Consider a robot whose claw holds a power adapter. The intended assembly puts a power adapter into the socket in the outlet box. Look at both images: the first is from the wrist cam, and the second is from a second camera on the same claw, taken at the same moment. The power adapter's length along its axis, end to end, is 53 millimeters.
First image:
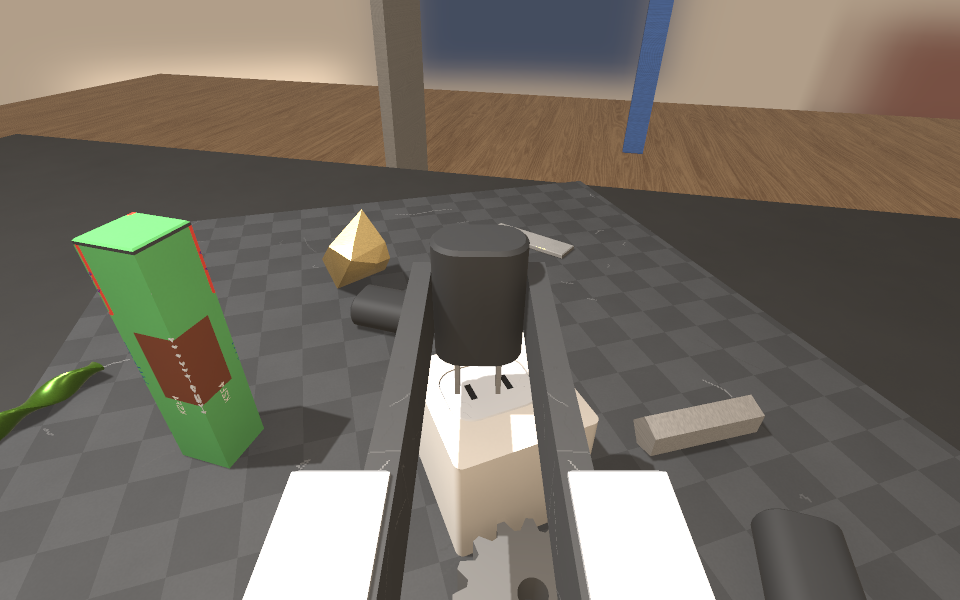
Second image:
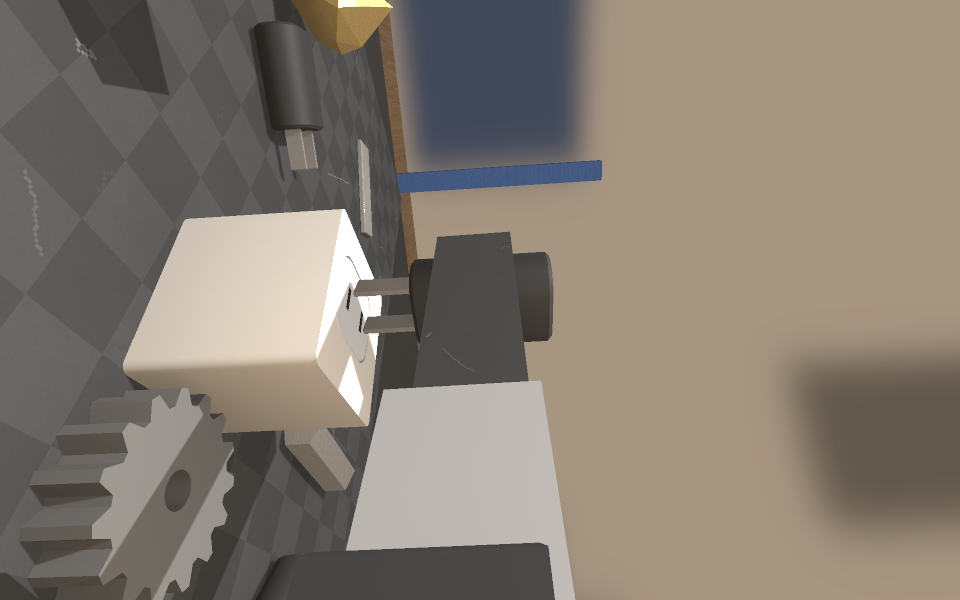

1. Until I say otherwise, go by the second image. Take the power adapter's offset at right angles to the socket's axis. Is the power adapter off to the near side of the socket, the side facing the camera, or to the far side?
near
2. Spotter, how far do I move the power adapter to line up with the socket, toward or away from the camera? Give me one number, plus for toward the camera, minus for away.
-5.1 mm
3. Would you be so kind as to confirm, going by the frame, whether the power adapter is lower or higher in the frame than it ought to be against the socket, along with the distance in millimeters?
Higher, 0.9 mm
